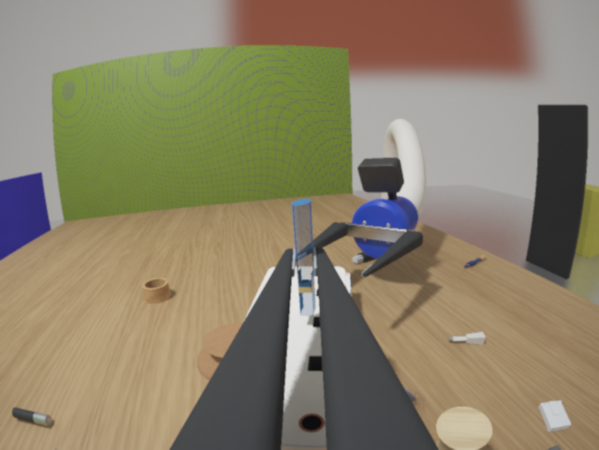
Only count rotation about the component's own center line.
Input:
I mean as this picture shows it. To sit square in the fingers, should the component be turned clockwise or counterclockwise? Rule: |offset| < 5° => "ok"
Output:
counterclockwise
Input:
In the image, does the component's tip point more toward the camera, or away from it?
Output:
away
